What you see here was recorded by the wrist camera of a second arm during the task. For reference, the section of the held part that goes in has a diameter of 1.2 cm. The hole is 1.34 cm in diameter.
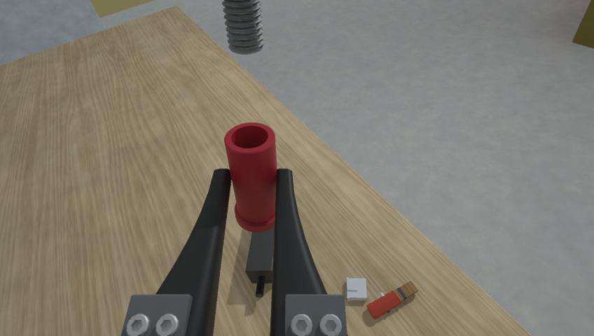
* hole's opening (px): x=249, y=136
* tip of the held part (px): x=246, y=47
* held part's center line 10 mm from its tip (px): x=243, y=16
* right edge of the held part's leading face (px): x=263, y=46
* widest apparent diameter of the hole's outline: 37 px
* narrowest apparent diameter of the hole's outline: 22 px
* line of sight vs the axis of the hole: 52.6°
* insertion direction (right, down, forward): [0.00, 0.73, 0.68]
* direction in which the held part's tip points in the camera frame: [0.00, 0.72, 0.69]

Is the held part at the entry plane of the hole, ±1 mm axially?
no
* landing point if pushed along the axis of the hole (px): x=254, y=116
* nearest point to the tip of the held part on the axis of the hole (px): x=240, y=64
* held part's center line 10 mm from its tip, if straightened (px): x=243, y=15

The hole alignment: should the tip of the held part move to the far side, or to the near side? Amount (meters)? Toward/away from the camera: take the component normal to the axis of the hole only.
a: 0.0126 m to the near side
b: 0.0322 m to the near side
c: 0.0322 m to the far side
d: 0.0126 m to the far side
a

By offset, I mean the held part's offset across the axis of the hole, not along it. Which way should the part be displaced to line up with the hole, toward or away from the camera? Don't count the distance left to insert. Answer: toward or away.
toward

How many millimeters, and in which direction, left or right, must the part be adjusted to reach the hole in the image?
2.5 mm, left
